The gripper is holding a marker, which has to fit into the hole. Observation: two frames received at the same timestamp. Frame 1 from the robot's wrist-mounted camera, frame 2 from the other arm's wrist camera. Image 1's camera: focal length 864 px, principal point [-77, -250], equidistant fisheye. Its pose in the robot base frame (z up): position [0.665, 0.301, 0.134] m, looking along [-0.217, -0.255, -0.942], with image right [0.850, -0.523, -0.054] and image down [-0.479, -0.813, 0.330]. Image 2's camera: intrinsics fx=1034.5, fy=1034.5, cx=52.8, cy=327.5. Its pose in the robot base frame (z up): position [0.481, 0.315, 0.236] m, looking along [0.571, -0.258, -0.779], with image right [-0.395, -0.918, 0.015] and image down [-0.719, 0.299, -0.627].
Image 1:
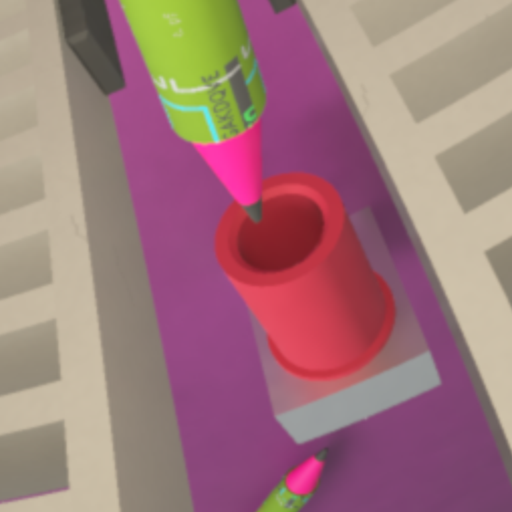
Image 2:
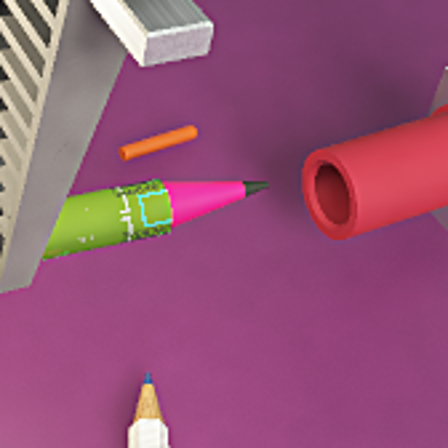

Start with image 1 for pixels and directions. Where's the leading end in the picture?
[257, 219]

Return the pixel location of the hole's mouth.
[278, 227]

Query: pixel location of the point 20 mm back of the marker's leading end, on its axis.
[233, 149]

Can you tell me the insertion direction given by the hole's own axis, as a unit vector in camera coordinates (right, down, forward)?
[0.52, 0.81, 0.26]

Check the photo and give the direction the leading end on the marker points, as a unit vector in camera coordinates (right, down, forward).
[0.42, 0.87, 0.27]

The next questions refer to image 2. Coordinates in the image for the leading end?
[267, 184]

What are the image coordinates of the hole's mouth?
[328, 195]

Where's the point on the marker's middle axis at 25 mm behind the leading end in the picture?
[182, 202]

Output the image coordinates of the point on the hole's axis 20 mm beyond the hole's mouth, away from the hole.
[269, 214]

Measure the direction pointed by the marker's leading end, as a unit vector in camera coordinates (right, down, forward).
[0.96, -0.22, 0.18]

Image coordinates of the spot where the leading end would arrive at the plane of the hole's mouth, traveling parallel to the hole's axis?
[339, 162]

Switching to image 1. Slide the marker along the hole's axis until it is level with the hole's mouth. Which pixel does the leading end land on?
[292, 278]

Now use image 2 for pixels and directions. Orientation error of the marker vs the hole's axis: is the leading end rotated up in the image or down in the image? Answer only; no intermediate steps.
Down

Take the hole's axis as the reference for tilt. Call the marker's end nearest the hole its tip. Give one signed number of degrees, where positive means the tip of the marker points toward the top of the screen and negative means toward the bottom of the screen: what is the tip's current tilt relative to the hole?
-5

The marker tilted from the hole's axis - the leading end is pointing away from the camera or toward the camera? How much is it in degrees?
5° toward

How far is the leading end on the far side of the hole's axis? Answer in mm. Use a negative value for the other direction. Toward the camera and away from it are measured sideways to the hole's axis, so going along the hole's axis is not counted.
-10

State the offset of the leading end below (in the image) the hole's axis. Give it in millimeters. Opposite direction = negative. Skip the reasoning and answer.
-8
